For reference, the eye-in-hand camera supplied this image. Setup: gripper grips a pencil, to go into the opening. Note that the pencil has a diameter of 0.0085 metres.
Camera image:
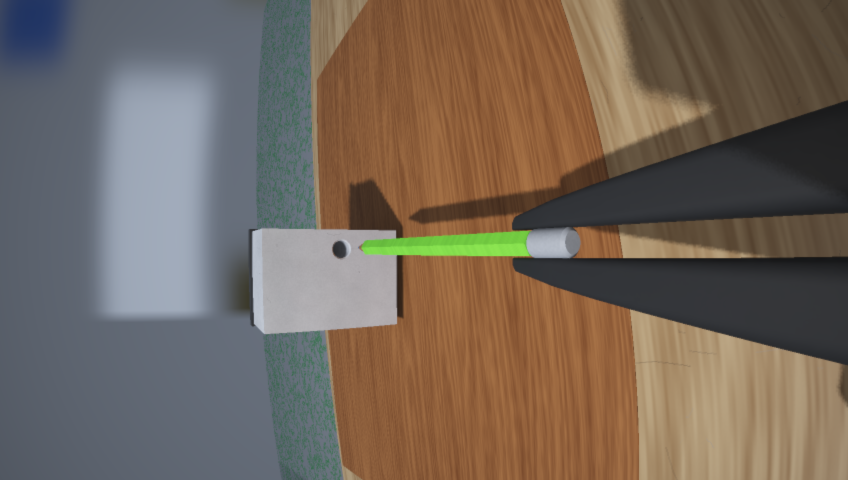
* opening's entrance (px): (341, 249)
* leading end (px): (358, 247)
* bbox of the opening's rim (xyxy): [333, 240, 349, 257]
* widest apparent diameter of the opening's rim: 18 px
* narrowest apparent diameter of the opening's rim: 16 px
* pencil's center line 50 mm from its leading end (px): (401, 246)
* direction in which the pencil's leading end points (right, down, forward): [-0.50, 0.02, 0.87]
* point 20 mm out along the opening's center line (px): (353, 249)
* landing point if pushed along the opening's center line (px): (341, 248)
